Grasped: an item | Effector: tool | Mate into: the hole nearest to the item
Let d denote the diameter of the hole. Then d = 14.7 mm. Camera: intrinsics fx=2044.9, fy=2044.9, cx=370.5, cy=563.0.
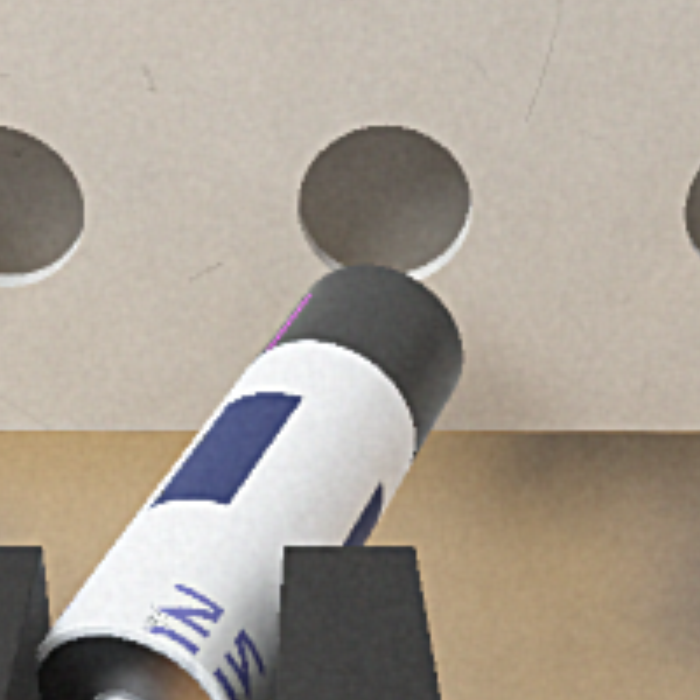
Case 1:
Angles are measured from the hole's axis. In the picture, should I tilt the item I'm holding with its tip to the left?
Yes
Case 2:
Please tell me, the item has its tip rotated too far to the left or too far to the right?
Too far to the right.
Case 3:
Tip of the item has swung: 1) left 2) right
2
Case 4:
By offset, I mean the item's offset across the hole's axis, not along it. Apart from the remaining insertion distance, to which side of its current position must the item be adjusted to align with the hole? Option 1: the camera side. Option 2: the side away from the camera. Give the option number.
1
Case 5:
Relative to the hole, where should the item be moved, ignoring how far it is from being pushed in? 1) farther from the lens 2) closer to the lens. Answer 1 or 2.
2
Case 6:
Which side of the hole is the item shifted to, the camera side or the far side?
The far side, 5.8 mm.
